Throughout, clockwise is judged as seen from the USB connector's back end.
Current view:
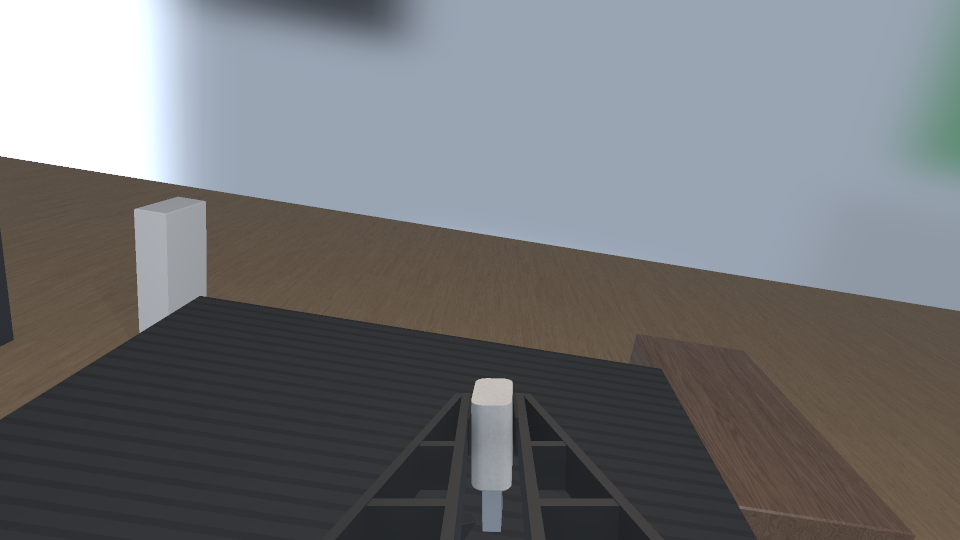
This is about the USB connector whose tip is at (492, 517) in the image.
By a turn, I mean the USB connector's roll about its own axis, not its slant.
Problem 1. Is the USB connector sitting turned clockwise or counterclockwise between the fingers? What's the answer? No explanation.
Clockwise

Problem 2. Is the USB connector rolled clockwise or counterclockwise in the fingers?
Clockwise
